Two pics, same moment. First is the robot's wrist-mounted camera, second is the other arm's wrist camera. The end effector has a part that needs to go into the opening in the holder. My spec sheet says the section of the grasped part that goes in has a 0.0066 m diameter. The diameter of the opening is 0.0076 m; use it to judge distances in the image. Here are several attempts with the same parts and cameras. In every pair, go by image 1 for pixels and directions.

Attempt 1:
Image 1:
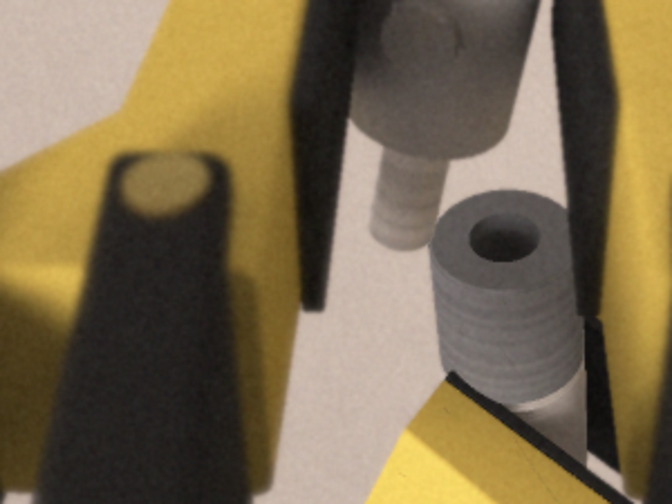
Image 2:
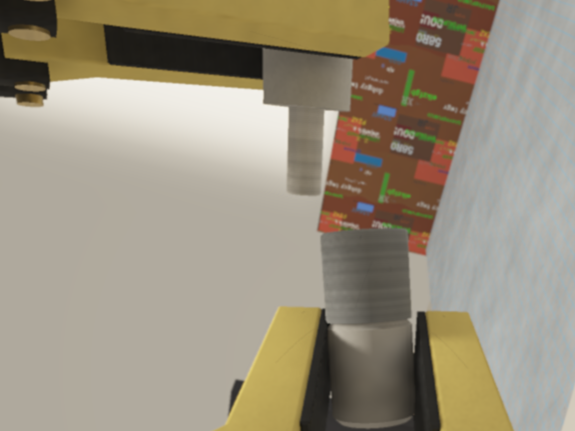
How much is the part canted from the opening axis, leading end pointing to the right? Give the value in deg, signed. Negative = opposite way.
-14
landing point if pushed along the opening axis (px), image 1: [407, 290]

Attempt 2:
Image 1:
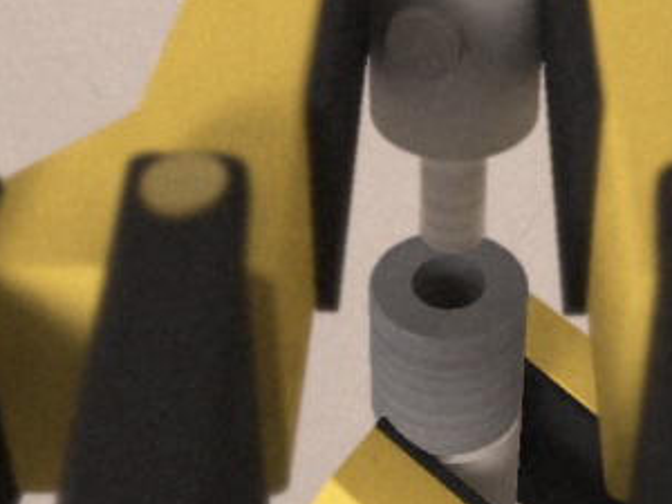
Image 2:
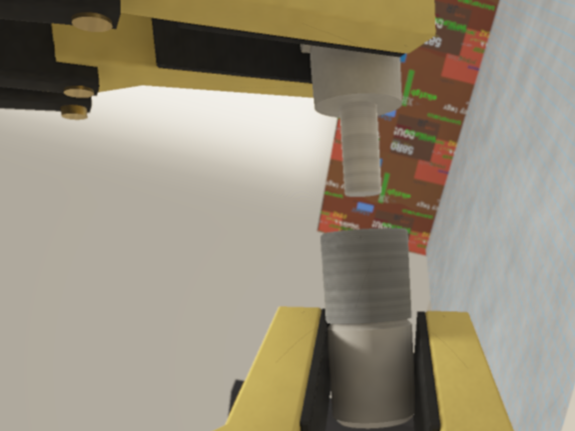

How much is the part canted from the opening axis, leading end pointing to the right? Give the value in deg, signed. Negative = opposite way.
0

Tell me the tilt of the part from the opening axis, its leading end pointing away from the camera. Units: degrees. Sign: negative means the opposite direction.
0
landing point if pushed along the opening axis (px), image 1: [451, 281]

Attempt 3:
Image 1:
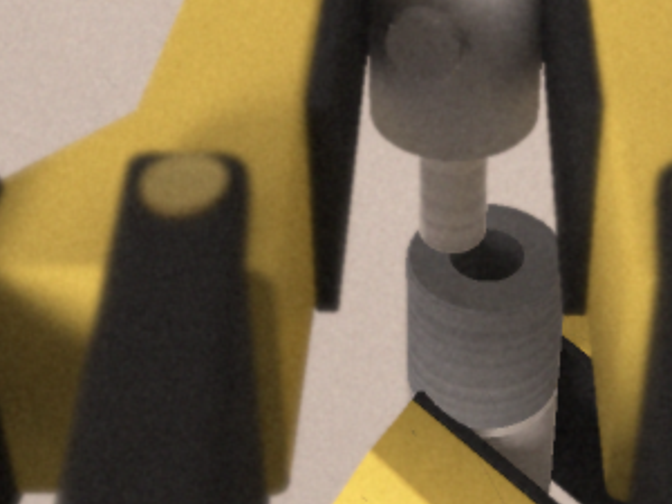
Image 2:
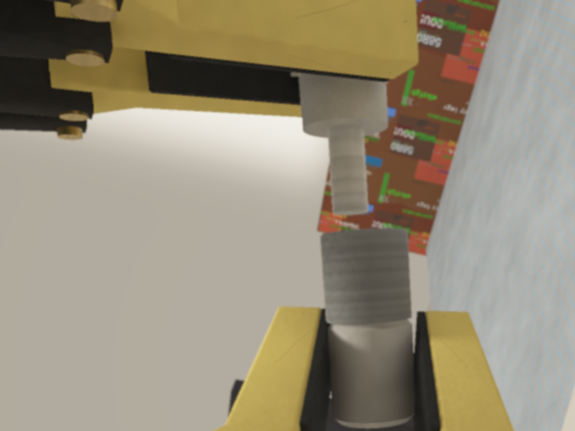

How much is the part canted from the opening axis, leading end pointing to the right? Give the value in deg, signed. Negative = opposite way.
0

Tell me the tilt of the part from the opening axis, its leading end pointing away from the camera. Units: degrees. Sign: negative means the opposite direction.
0
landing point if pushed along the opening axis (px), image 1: [451, 259]
